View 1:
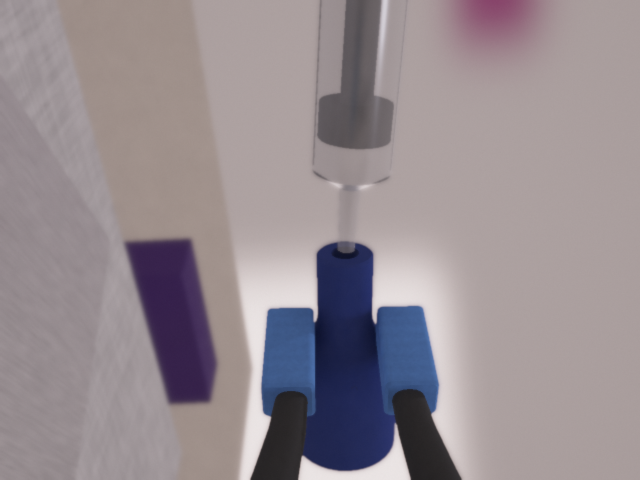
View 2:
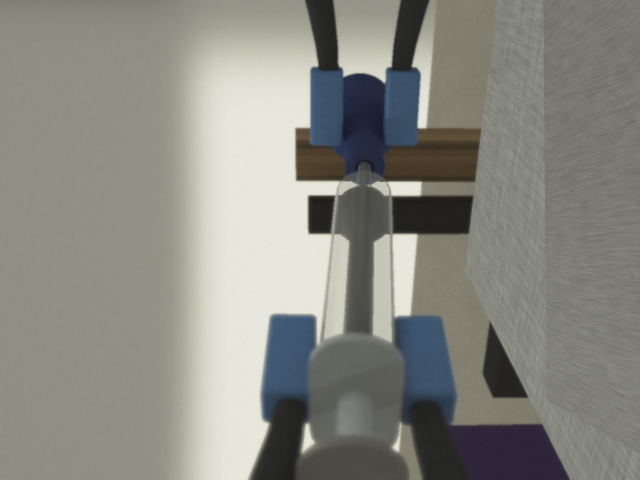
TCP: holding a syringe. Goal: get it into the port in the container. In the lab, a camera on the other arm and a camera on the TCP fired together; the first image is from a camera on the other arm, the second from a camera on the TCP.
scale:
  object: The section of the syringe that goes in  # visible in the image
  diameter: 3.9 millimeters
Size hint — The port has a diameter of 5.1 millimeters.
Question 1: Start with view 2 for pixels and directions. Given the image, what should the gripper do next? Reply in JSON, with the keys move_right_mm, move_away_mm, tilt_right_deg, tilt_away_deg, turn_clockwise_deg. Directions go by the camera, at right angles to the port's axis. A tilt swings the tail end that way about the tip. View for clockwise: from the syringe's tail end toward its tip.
{"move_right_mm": 0.0, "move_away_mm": 1.1, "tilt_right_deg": 3, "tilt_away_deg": 1, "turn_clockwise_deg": 0}
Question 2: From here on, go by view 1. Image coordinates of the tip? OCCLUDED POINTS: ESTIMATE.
(345, 249)
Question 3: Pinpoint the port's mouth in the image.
(345, 252)
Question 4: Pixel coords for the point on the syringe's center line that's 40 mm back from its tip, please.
(362, 17)
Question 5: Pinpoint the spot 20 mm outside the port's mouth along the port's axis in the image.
(345, 146)
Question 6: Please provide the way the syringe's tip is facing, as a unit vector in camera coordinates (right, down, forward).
[-0.05, 0.90, 0.43]
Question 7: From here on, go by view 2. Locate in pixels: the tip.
(364, 167)
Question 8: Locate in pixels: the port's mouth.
(364, 168)
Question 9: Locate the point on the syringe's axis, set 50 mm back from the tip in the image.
(360, 283)
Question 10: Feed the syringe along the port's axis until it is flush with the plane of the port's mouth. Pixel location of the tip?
(364, 165)
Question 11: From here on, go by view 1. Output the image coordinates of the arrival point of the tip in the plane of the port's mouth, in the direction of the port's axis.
(345, 255)
